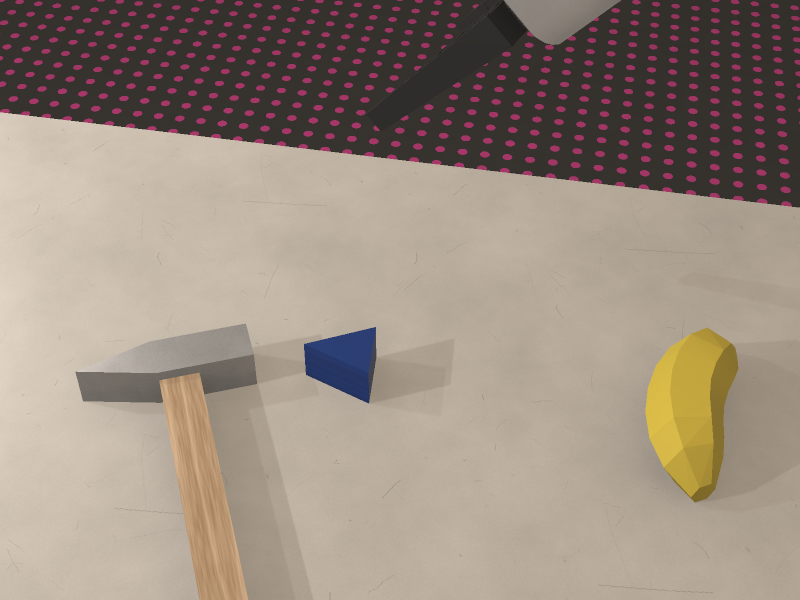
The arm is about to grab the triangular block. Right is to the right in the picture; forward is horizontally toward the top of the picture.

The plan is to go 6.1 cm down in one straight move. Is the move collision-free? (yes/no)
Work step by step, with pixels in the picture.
Path of the gripper's tip: [422, 74] to [419, 168]
Height above the table: 9.1 cm to 2.9 cm
Nothing is in the way.
Answer: yes
